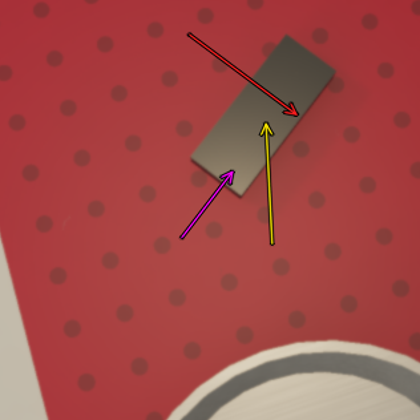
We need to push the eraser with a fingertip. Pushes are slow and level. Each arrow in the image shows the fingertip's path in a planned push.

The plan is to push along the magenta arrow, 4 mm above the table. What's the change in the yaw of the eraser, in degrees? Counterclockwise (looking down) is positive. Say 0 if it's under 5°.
0
